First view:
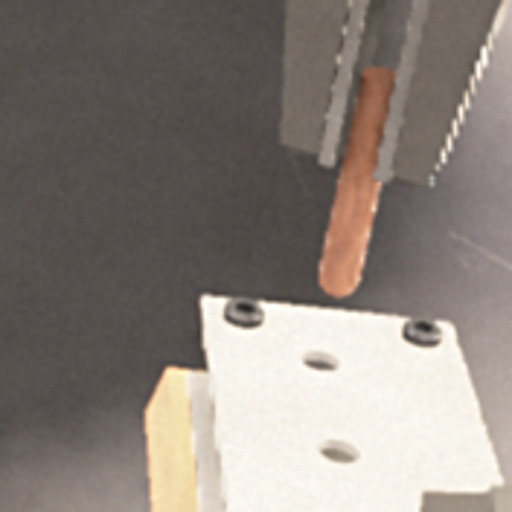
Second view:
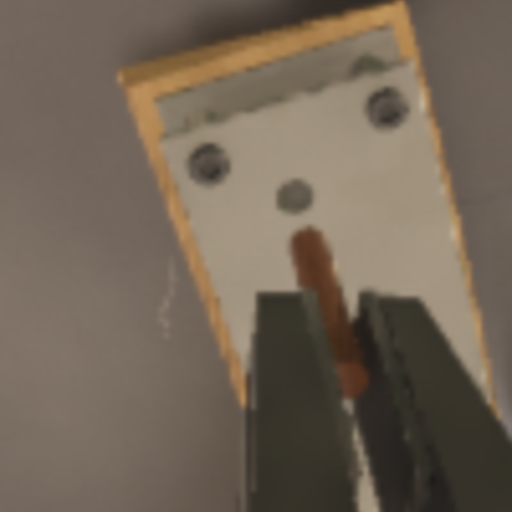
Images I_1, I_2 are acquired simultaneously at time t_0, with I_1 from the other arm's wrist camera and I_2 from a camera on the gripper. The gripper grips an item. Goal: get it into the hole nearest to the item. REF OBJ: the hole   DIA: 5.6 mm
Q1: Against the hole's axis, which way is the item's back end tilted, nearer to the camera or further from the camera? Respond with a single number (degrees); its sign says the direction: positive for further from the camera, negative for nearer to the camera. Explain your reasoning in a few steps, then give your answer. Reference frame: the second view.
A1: Tip at (305, 236)
30 mm back along its center line: (342, 371)
If it were straight, that would be at (343, 369)
The difference has a component of 1.9 px further from the camera
At about 6.83 px/mm, that's 1.9 / 6.83 = 0.3 mm
Its back end leans asin(0.3 / 30) = 1° that way, so its tip points nearer to the camera
So: 1
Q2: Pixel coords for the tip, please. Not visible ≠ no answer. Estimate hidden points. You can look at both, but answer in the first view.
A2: (335, 293)
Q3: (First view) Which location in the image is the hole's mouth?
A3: (320, 361)
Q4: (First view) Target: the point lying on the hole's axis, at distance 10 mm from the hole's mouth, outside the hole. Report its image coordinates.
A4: (334, 299)
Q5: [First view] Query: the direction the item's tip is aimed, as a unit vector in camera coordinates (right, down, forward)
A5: [-0.17, 0.81, 0.56]
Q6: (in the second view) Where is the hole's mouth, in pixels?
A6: (295, 197)
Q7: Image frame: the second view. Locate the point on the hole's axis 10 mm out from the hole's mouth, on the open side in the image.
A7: (305, 232)
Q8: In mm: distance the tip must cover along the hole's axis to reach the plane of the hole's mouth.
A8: 10.9 mm
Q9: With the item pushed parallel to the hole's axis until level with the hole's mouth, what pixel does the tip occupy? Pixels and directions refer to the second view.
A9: (294, 197)
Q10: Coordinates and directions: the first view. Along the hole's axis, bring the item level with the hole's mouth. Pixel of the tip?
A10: (319, 361)
